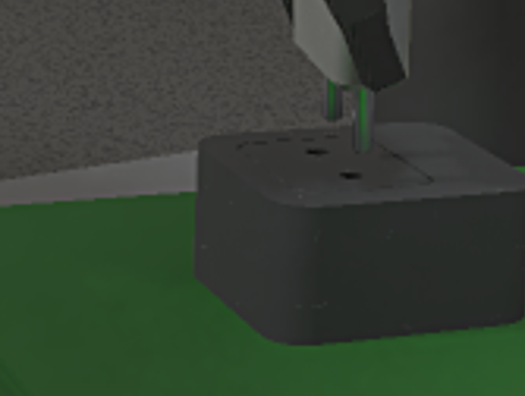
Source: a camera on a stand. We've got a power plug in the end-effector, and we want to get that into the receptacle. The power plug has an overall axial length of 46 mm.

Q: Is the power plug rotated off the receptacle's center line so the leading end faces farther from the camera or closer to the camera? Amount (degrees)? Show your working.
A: If it were straight, the power plug would be seen about 75° from end-on
It's seen about 69° from end-on
Its top leans 75 - 69 = 6° closer to the camera, so its leading end points farther from the camera
Answer: Farther, 6°
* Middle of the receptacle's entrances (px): (333, 163)
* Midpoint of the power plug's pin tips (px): (346, 134)
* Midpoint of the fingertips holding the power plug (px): (349, 57)
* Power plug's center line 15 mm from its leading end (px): (349, 67)
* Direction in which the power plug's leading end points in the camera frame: [-0.07, 0.94, 0.34]
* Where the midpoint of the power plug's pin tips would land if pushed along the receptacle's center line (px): (344, 171)
